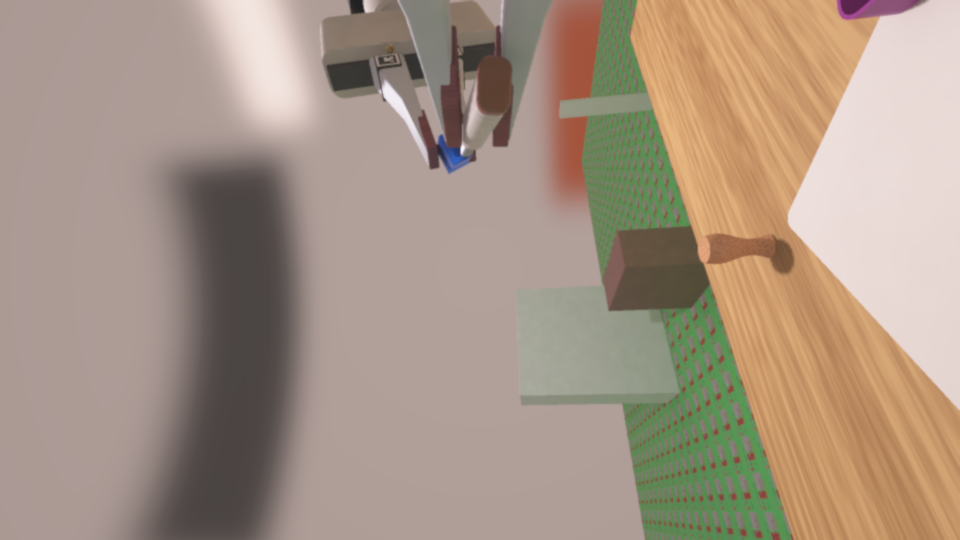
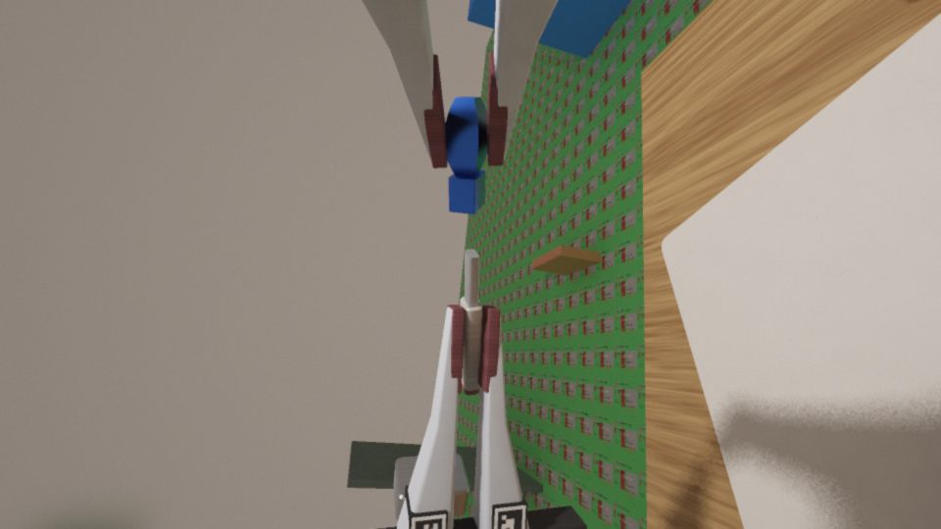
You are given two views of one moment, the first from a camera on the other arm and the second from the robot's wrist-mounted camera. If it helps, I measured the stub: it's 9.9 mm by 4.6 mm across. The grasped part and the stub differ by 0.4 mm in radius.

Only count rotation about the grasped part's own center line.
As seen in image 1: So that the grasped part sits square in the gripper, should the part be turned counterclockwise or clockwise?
clockwise
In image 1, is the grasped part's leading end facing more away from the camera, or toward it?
toward
